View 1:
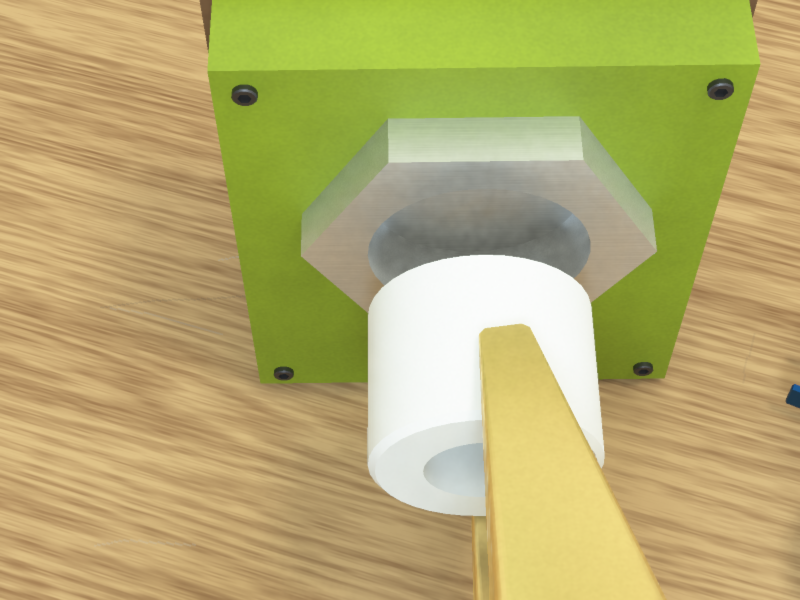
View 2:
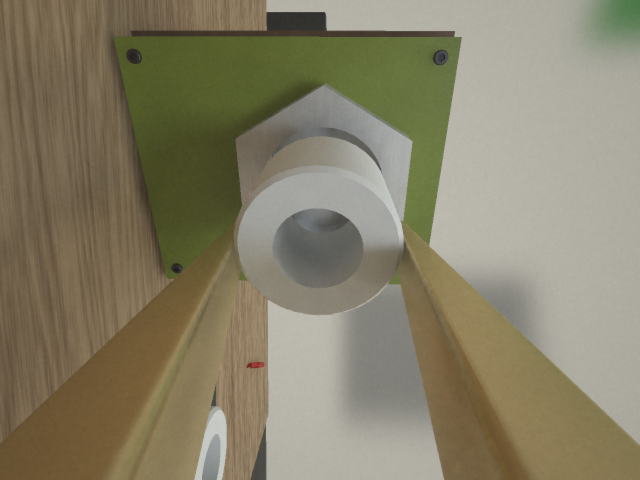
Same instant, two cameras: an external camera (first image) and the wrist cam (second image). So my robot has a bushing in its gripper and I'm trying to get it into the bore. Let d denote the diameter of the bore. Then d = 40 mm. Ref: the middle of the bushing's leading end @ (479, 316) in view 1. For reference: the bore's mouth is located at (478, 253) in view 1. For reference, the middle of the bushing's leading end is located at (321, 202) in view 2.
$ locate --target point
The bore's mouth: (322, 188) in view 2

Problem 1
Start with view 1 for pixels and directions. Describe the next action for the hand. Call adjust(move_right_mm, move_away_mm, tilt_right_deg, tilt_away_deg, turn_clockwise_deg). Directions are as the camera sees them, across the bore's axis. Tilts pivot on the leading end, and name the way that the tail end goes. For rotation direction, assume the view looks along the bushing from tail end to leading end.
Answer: adjust(0.5, 0.1, 0, 0, 0)
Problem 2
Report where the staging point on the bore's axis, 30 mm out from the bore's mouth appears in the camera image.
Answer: (486, 402)
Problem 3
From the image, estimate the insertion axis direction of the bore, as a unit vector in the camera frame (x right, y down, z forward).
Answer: [-0.01, -0.85, 0.52]
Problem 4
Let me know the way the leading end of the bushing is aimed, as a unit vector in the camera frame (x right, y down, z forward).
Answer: [-0.01, -0.85, 0.53]
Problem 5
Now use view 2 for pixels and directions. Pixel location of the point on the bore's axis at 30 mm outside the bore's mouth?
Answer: (319, 228)
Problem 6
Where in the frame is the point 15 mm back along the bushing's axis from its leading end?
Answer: (319, 223)
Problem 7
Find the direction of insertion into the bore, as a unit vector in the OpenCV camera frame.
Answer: [0.04, -0.45, 0.89]
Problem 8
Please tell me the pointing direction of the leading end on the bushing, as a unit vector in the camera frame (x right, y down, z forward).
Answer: [0.03, -0.45, 0.89]
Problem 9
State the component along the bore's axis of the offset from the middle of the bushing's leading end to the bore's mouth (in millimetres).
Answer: 13.1
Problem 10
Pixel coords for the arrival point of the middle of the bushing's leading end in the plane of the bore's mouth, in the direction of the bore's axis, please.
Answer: (322, 187)
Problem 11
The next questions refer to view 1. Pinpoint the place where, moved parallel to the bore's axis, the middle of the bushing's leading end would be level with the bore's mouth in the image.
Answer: (476, 253)
